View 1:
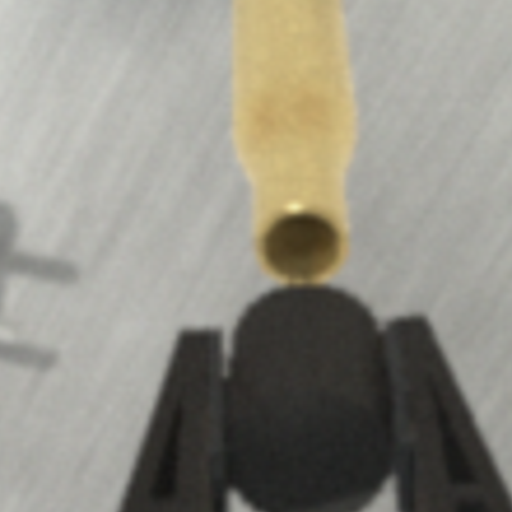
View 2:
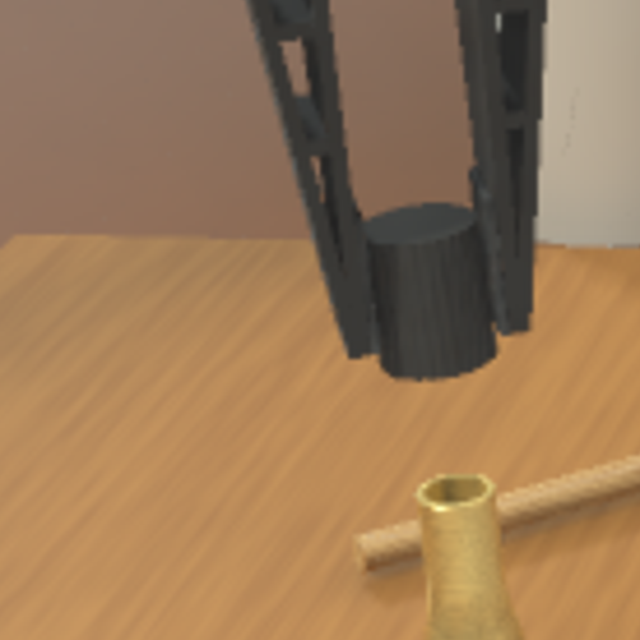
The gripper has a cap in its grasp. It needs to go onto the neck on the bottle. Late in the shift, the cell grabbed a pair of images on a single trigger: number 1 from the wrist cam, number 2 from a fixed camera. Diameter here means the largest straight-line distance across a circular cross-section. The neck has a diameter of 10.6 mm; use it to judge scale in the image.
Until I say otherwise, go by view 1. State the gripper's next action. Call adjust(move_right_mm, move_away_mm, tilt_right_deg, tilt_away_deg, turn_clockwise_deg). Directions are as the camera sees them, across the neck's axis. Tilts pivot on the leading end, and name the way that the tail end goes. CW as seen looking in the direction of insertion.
adjust(0.0, -0.1, 2, 2, 0)
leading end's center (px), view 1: (307, 347)
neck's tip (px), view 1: (301, 246)
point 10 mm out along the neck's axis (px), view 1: (304, 295)
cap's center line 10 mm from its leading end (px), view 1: (307, 404)
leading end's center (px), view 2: (439, 358)
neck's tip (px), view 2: (455, 489)
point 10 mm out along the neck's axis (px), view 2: (447, 422)
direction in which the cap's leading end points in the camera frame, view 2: [0.09, 0.90, 0.43]
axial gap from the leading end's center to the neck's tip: 0.0195 m
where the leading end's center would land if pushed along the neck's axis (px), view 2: (455, 490)
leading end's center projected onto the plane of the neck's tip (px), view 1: (301, 247)
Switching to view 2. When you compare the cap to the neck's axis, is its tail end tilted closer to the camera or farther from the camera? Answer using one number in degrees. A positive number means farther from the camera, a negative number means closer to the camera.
2
